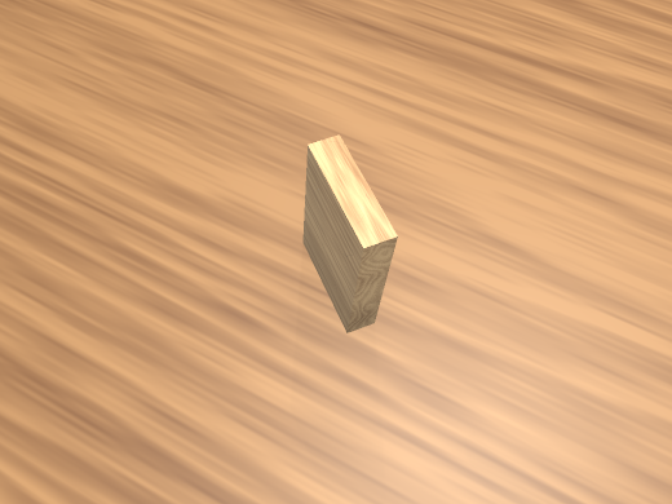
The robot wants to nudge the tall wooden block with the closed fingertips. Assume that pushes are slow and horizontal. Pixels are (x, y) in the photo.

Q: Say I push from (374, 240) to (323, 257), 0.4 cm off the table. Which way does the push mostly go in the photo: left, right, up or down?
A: left

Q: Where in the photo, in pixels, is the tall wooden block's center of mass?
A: (343, 240)

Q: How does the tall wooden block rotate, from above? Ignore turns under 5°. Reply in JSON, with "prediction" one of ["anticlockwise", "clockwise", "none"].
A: {"prediction": "anticlockwise"}
